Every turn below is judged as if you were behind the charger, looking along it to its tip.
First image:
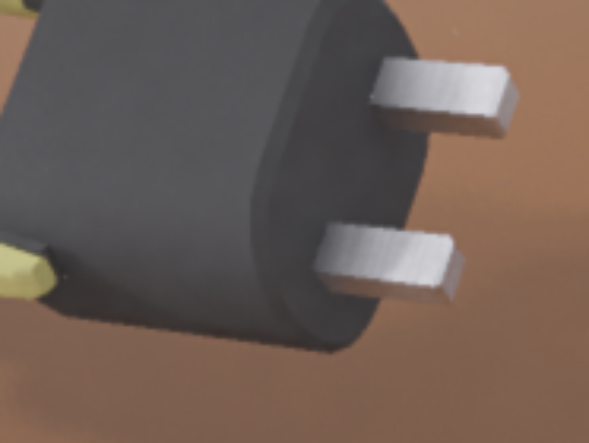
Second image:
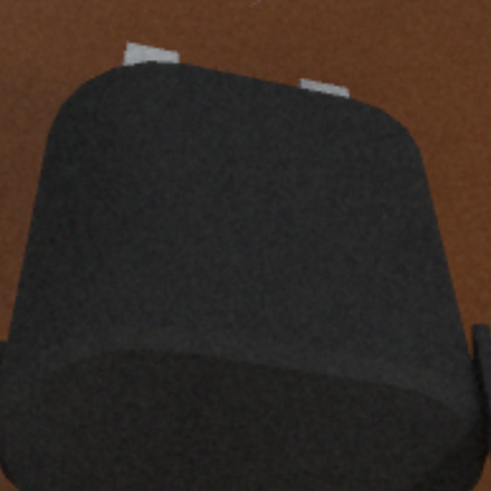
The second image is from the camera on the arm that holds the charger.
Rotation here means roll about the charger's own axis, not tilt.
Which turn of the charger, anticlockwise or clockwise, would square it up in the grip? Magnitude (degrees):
19° anticlockwise
